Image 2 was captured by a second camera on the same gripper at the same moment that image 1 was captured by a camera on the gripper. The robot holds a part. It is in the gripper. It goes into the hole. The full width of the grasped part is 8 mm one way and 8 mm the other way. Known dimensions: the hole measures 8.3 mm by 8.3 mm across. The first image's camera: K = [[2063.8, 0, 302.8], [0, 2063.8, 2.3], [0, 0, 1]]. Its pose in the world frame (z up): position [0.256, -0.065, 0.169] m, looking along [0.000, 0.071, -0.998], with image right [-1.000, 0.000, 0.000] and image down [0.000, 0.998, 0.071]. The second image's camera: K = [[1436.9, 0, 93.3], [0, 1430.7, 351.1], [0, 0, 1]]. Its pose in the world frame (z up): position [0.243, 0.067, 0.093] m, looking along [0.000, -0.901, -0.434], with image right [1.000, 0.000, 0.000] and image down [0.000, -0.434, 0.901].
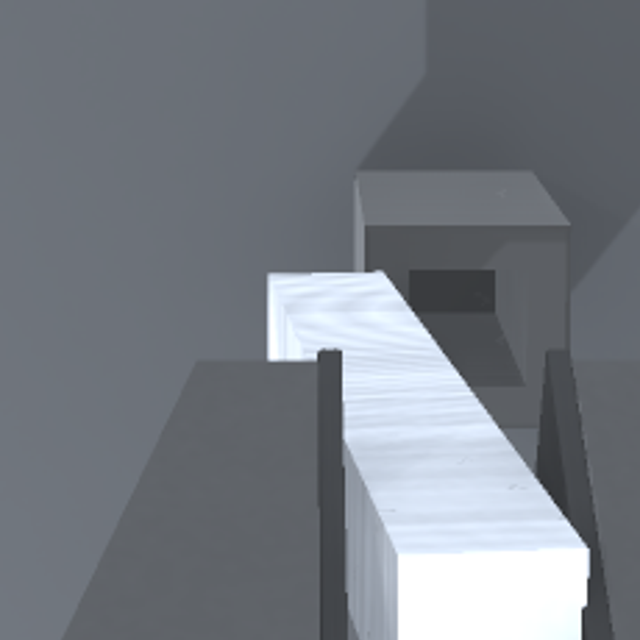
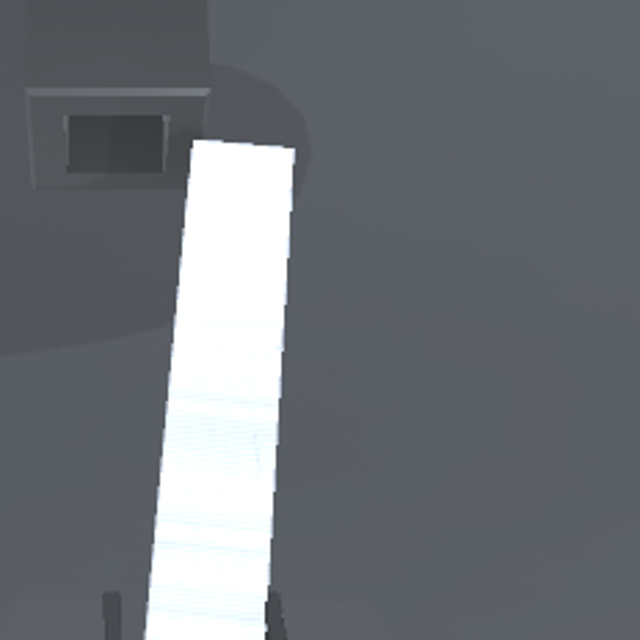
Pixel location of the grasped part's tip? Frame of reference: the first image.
(325, 330)
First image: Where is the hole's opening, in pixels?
(467, 328)
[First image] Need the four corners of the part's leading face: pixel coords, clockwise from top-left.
(268, 274), (383, 271), (382, 385), (268, 388)
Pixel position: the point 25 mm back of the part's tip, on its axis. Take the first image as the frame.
(378, 428)
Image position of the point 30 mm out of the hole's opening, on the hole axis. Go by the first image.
(510, 450)
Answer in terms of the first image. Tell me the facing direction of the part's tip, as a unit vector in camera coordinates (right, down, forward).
[-0.11, -0.07, 0.99]
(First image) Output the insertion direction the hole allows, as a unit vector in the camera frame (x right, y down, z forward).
[0.00, -0.07, 1.00]
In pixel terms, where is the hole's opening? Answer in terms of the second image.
(116, 145)
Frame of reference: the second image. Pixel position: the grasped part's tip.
(239, 171)
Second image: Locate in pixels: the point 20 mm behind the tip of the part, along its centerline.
(221, 392)
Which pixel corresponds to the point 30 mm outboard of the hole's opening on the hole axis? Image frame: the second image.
(119, 486)
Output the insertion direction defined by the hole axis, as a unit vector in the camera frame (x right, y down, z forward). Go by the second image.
[0.00, -0.90, 0.43]
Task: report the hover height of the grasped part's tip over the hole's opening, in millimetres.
2.3
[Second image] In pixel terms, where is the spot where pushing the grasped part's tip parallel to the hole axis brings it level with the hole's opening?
(237, 148)
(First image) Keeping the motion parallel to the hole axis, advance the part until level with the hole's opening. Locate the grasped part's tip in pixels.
(325, 322)
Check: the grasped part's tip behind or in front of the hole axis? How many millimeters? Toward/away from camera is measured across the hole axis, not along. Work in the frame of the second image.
1.1 mm behind
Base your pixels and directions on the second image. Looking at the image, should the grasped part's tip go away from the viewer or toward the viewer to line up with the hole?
Toward
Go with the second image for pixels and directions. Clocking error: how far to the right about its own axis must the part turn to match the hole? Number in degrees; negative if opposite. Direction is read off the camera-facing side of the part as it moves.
0
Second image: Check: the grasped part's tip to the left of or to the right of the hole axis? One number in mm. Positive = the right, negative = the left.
10.0
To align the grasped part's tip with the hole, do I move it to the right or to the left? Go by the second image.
Left
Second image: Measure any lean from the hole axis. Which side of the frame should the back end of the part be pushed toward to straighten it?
Right
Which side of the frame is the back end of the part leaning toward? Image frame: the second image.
Left
